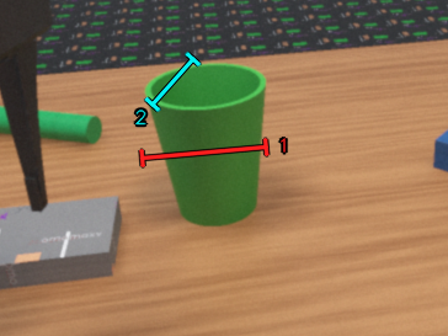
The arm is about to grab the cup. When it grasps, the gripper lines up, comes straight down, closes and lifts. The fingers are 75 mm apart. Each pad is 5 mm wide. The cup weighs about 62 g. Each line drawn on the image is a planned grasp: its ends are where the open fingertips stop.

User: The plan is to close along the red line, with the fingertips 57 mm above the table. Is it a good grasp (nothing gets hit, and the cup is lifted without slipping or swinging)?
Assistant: No
